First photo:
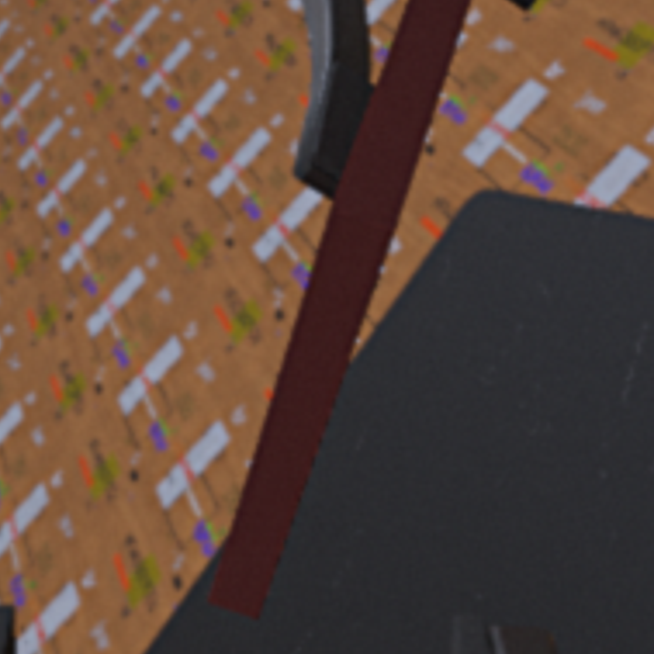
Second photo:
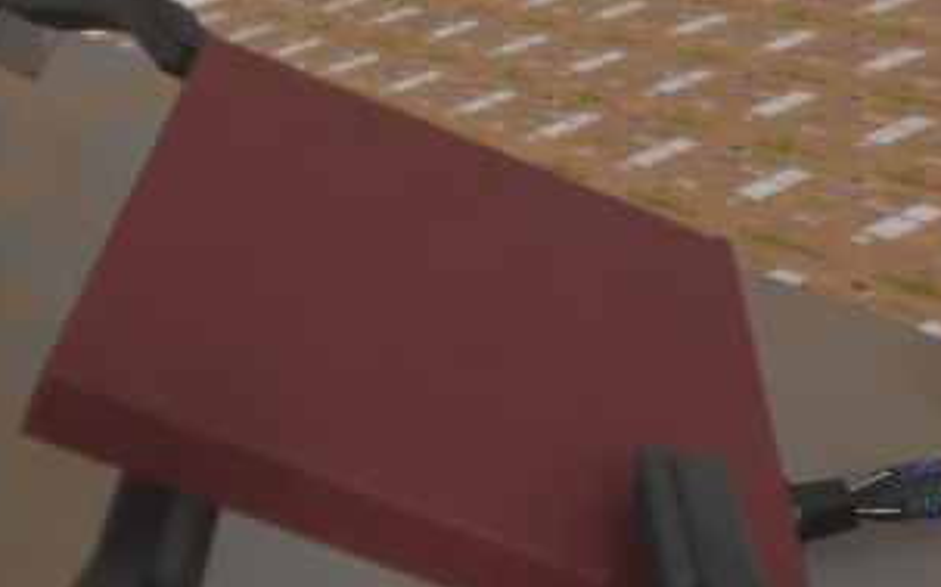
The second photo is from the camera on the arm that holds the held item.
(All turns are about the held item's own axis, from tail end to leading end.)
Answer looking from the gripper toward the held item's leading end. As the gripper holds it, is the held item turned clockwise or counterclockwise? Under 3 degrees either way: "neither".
Clockwise
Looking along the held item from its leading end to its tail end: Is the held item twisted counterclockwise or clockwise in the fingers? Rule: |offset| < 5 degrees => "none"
Counterclockwise
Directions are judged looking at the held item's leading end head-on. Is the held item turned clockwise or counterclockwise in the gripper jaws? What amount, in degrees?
21 degrees counterclockwise
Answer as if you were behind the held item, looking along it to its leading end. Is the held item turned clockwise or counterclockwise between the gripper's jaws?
Clockwise
